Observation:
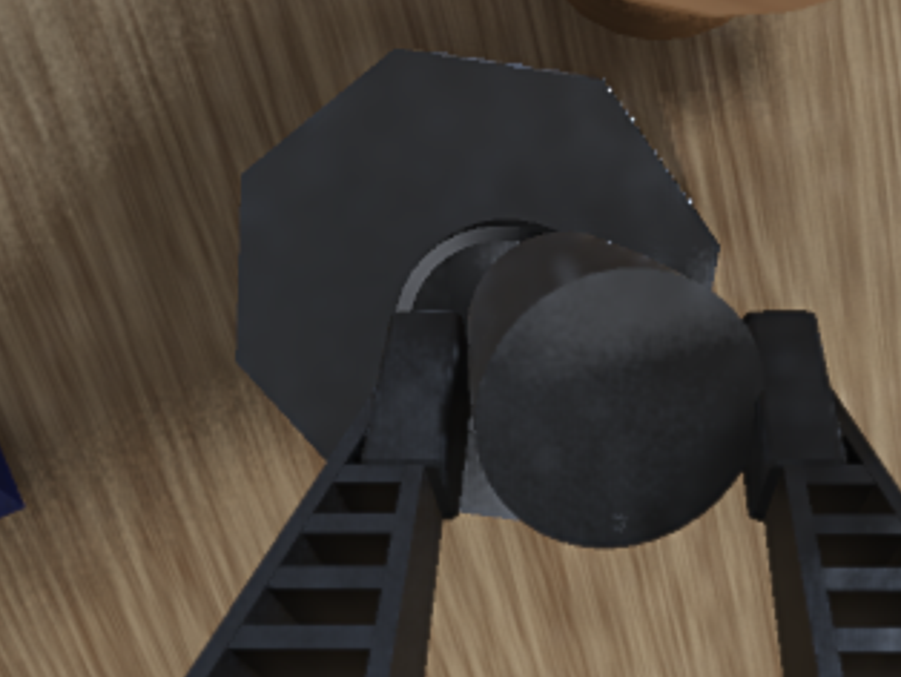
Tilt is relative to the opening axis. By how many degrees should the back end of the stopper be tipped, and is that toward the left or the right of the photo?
14°, toward the left.

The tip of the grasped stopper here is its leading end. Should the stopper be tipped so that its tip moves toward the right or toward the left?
Its tip should move toward the right.

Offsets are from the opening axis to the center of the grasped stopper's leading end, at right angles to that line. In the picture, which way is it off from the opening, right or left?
right

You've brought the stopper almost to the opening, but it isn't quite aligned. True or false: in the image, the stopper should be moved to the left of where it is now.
True

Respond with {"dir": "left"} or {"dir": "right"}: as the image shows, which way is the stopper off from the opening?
{"dir": "right"}

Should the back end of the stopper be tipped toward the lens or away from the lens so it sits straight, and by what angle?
Away from the lens, 4°

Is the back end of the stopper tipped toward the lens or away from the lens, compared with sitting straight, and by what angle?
Toward the lens, 4°

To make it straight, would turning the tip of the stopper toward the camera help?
Yes

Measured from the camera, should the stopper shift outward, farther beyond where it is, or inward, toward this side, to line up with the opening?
Outward
